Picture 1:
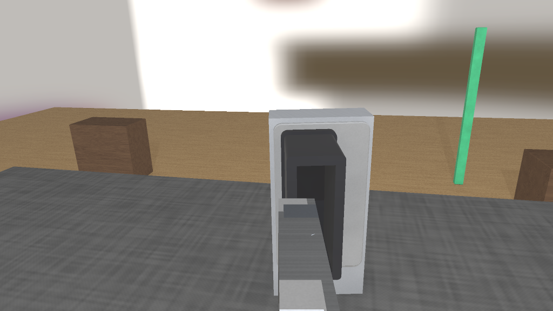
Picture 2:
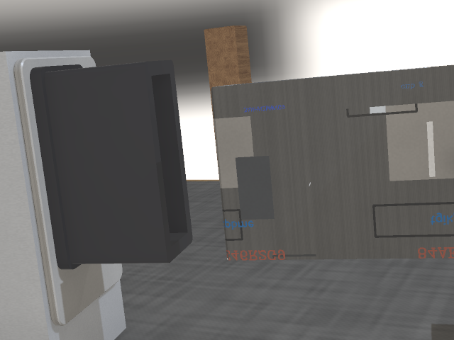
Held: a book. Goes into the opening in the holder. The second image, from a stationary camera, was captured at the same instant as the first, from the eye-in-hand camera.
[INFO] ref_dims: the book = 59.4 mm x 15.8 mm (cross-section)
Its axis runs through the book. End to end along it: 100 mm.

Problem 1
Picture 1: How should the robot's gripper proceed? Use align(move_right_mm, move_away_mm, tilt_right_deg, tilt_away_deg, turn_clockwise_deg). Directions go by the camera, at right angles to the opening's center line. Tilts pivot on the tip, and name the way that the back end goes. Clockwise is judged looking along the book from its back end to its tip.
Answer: align(12.5, -2.2, 0, 0, -1)
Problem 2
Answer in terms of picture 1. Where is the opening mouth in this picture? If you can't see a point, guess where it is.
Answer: (315, 222)
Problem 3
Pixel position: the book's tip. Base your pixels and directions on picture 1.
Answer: (295, 255)
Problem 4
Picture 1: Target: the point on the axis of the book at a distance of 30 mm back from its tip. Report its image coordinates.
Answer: (298, 300)
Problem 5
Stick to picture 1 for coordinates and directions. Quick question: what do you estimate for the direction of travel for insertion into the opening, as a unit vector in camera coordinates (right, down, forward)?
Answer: [-0.01, -0.32, 0.95]
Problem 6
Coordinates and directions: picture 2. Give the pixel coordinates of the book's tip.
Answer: (224, 171)
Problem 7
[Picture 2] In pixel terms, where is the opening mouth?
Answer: (170, 158)
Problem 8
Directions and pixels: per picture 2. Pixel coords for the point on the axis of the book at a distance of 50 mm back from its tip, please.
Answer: (371, 164)
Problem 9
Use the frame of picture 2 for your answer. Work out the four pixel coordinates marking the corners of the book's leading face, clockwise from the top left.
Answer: (210, 88), (222, 86), (237, 247), (227, 258)
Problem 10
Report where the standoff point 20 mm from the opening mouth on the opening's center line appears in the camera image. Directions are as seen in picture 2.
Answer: (221, 155)
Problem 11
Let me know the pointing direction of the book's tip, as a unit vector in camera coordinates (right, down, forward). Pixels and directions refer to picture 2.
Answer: [-0.96, 0.05, 0.28]
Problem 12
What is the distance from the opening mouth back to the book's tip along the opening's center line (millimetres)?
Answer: 24 mm
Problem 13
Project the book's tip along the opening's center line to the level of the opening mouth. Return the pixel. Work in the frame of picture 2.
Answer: (160, 175)
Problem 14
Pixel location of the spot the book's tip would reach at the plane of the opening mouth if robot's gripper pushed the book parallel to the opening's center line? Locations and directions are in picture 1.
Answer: (292, 229)
